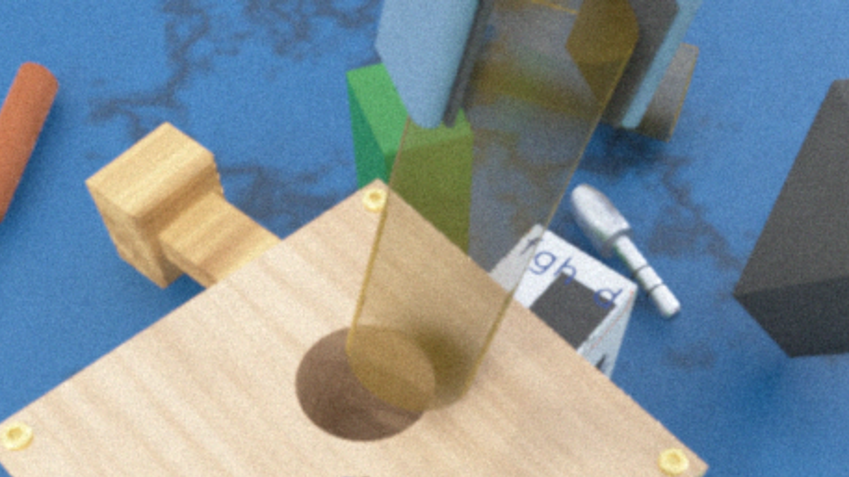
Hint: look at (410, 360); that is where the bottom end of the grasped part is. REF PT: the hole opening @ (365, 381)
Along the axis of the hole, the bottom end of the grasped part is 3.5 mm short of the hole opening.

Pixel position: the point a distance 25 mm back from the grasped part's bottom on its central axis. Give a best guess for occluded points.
(442, 274)
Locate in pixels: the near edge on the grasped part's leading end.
(416, 408)
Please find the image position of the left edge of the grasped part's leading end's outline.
(351, 353)
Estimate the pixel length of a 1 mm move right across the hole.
4.8
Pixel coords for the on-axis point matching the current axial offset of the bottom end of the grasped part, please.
(363, 371)
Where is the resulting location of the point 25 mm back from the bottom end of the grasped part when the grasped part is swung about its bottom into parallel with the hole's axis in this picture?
(406, 280)
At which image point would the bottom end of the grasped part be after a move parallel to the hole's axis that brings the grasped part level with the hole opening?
(410, 369)
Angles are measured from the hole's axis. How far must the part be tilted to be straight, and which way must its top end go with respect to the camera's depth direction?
4 degrees, top end toward the camera
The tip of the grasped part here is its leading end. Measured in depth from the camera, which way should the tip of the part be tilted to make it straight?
Away from the camera
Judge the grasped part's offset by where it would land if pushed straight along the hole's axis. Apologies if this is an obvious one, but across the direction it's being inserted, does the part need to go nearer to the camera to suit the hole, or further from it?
nearer
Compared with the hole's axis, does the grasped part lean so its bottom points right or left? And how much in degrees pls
16° left
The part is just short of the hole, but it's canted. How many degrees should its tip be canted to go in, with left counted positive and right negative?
-16°
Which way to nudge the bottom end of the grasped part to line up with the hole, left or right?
Left
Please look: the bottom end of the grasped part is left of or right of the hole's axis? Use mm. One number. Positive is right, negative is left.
10
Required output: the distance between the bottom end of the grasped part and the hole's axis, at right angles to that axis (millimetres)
10
